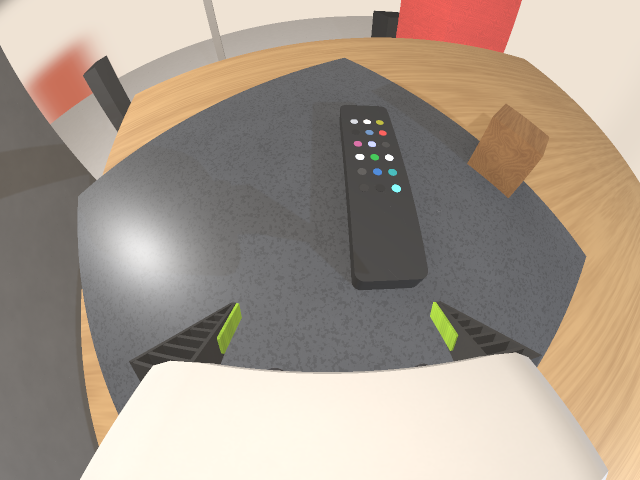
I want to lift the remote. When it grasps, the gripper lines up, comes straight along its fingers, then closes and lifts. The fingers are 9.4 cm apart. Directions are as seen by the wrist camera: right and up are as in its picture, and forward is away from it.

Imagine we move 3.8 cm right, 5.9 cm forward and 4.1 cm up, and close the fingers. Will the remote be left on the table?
No.

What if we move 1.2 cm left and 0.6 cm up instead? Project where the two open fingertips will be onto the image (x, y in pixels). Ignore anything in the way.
(218, 297) and (410, 299)

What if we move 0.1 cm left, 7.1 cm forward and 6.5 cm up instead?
(267, 200) and (390, 200)

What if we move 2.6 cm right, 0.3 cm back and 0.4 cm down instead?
(292, 323) and (475, 314)

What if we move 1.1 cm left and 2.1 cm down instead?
(223, 347) and (407, 349)
